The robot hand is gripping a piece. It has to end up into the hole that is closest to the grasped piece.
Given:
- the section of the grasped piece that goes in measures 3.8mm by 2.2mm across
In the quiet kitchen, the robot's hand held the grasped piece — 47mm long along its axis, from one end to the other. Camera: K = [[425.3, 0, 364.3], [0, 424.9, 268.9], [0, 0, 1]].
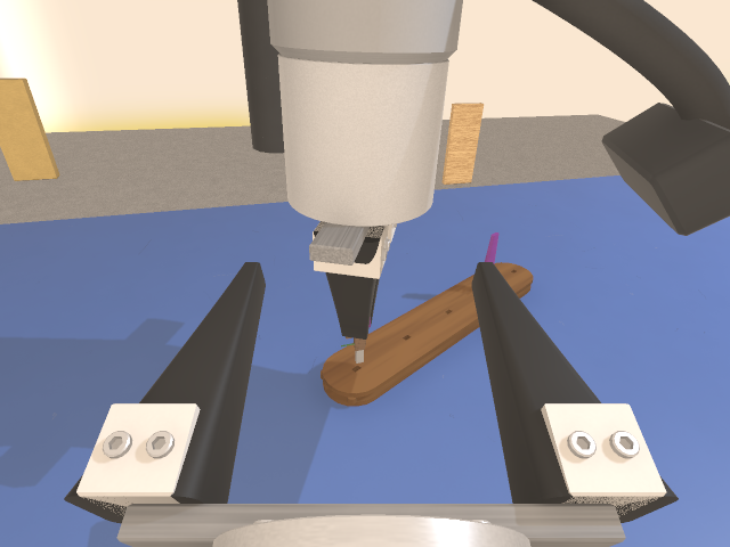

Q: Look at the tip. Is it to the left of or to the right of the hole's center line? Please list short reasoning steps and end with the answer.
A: Tip at (359, 361), hole at (356, 368)
Gap along the axis ≈ 5.0 mm
Pushed straight in, it lands at (359, 368)
Its miss has a component of 2.8 px to the right
Scale that way ≈ 1.96 px/mm
Offset = 2.8 / 1.96 = 1.4 mm
So: Right

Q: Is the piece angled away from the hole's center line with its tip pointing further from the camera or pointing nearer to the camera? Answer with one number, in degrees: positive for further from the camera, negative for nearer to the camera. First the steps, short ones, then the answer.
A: If it were straight, the piece would be seen about 47° from end-on
It's seen about 47° from end-on
Its top leans 47 - 47 = 0°
So: 0

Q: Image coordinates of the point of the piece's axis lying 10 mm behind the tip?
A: (359, 346)

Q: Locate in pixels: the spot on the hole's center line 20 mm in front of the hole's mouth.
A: (357, 338)

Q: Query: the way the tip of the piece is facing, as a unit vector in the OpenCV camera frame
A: [-0.03, 0.86, 0.51]
